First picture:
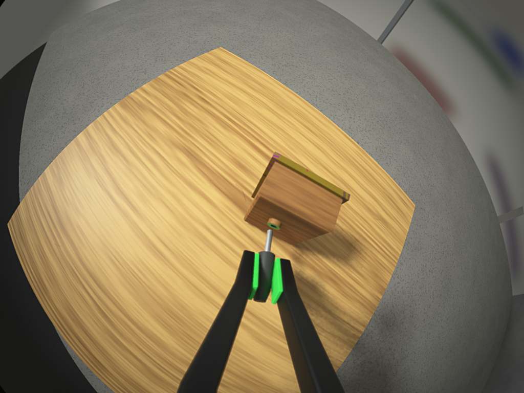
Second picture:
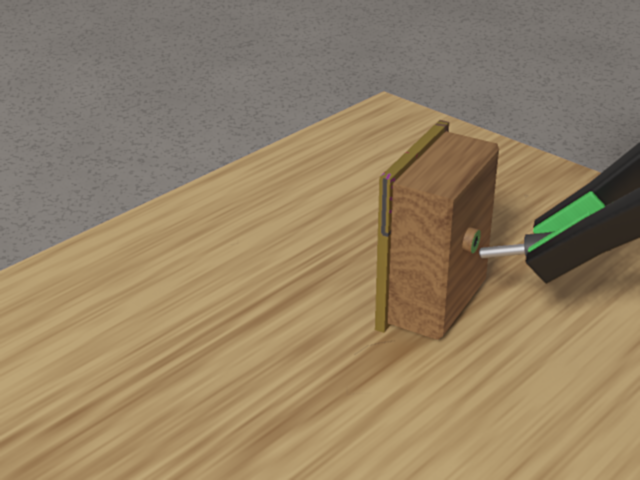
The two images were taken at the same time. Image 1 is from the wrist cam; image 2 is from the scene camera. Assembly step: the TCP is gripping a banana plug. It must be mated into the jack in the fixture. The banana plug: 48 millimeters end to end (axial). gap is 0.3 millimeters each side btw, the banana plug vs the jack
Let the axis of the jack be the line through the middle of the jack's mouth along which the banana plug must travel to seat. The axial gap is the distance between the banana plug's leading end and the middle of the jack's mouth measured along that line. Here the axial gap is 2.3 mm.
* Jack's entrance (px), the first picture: (273, 226)
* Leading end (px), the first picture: (270, 230)
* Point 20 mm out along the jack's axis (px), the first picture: (260, 253)
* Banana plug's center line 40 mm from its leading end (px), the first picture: (261, 288)
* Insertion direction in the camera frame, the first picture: [0.41, -0.82, 0.40]
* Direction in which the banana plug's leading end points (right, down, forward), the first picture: [0.14, -0.76, 0.64]
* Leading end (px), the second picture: (480, 253)
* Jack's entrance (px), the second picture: (475, 241)
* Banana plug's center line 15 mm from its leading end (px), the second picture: (519, 249)
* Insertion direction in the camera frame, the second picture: [-0.87, -0.26, 0.42]
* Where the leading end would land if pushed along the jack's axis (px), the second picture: (474, 251)
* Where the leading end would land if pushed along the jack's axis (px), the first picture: (271, 227)
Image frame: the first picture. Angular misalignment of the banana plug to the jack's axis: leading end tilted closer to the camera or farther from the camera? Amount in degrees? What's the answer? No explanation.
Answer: Farther, 15.8°
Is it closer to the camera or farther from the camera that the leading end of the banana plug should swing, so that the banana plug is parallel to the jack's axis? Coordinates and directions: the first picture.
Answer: Closer
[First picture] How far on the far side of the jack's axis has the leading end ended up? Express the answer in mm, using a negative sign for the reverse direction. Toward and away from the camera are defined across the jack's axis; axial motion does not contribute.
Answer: +4
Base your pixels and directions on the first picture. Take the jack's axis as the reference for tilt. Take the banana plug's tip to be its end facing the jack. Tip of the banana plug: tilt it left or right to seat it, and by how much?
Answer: Right by 14.1°
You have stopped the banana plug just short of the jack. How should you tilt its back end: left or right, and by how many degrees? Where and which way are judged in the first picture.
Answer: Left, 14.1°
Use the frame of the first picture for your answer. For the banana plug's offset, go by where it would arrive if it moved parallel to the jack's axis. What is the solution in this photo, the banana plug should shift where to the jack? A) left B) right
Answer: B
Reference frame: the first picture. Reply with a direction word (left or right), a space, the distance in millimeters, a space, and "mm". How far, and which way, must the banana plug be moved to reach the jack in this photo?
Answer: right 1 mm
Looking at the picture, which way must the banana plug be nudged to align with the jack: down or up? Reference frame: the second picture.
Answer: Up
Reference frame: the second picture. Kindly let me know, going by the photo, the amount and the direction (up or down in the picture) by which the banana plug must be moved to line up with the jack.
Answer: Up, 4 mm
